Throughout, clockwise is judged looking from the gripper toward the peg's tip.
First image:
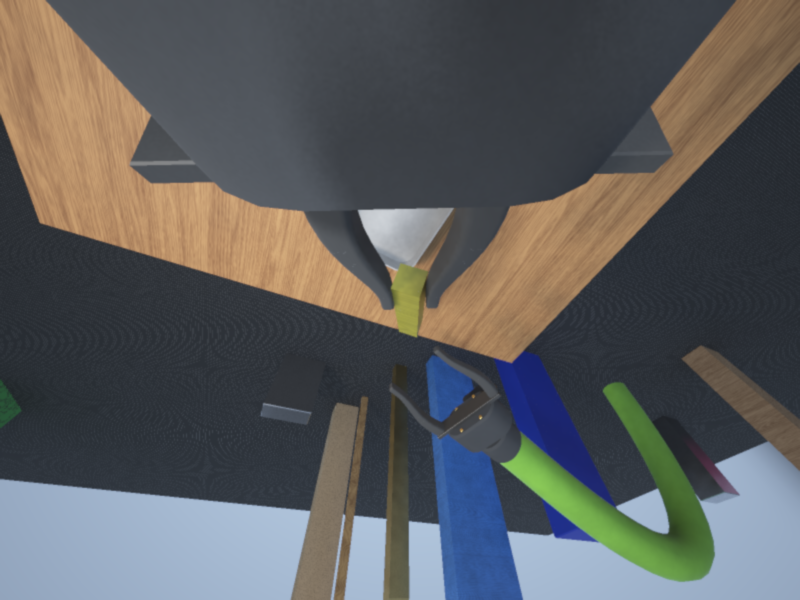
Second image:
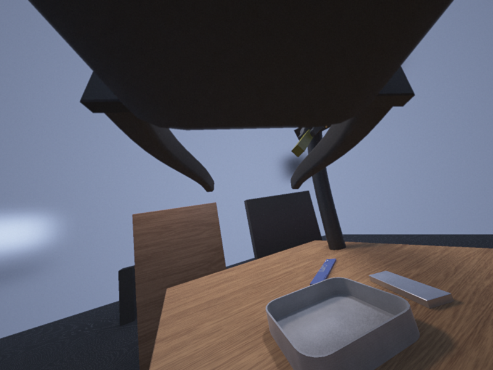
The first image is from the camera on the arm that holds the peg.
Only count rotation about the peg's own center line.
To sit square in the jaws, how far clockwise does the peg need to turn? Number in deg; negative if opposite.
-20

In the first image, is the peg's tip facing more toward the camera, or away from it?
away
